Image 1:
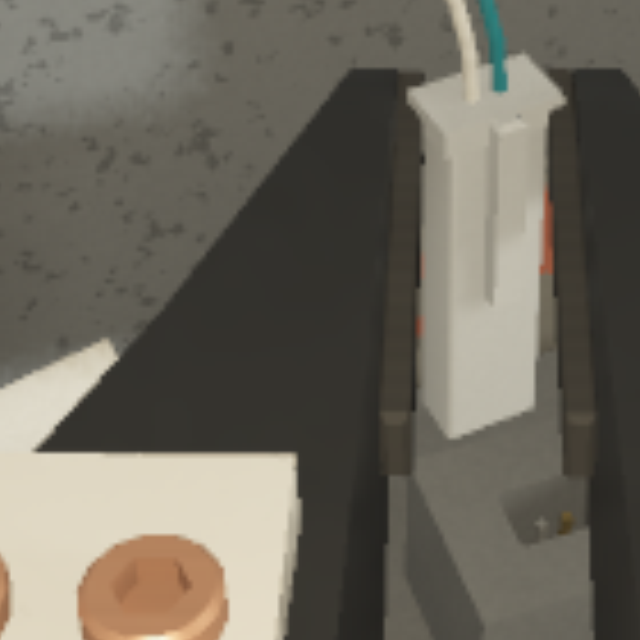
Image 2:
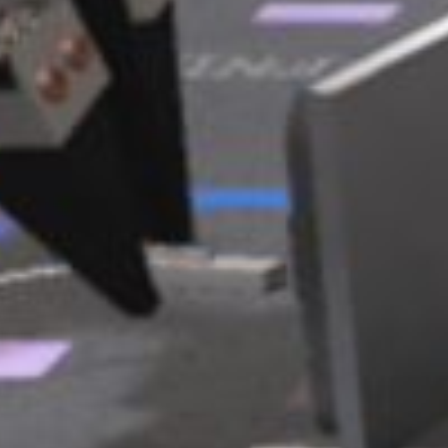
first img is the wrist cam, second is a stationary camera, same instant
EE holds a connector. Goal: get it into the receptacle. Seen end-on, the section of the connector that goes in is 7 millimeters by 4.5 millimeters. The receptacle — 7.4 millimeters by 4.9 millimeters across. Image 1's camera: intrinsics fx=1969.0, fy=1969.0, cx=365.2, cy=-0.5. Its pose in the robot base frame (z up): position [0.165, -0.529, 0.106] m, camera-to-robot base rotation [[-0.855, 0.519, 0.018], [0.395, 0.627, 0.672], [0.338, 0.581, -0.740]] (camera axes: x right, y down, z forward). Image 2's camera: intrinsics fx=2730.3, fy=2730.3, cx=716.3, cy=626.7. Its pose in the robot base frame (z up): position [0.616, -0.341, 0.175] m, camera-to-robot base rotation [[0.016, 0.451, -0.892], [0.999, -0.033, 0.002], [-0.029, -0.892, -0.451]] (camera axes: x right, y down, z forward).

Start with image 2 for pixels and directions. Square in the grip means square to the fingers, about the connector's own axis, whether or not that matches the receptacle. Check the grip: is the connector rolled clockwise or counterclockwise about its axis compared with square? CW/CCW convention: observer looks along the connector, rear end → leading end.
counterclockwise

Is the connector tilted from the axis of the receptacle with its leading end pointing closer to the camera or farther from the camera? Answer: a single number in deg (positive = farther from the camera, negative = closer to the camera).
-1

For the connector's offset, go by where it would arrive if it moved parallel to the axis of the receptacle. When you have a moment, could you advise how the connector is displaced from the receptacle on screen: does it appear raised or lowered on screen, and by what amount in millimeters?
Lowered, 6.8 mm

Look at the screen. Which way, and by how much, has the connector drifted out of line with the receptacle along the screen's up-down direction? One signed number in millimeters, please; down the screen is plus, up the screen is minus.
+6.8 mm

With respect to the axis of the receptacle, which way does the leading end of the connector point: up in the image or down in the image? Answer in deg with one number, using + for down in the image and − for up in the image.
-3

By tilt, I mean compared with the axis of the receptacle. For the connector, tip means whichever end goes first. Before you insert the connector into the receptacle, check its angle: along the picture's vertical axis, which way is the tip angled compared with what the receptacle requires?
Up

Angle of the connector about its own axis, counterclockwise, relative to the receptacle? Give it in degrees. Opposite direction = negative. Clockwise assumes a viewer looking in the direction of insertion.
6

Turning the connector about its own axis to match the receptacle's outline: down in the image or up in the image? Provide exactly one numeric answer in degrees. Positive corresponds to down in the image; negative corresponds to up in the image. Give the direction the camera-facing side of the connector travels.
6

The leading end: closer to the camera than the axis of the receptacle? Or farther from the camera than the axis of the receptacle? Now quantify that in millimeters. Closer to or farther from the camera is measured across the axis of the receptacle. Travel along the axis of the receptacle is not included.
closer, 1.5 mm

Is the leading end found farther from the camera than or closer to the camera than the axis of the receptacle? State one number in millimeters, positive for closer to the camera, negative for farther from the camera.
1.5
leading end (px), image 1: (477, 404)
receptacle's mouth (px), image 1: (555, 506)
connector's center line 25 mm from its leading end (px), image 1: (484, 134)
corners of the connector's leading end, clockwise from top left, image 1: (419, 400), (504, 368), (535, 409), (449, 443)
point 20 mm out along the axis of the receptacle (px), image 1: (574, 315)
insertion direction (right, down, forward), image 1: [0.00, 0.79, 0.62]
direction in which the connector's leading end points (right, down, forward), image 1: [0.02, 0.81, 0.58]
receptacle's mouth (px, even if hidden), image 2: (317, 242)
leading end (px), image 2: (277, 278)
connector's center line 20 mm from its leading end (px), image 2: (178, 270)
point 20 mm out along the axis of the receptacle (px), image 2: (217, 230)
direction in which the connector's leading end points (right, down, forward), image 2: [0.91, 0.12, -0.40]
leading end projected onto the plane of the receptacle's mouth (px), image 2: (308, 282)
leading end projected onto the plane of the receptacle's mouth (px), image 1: (474, 460)

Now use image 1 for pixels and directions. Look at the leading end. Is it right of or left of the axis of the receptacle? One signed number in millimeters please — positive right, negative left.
-6.1
